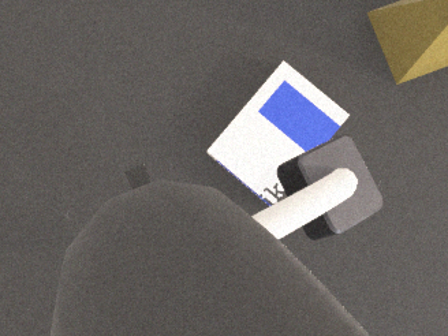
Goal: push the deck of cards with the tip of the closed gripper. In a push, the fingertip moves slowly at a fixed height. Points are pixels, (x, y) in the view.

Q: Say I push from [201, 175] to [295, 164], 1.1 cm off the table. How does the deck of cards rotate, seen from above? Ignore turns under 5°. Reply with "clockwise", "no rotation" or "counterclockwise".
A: counterclockwise
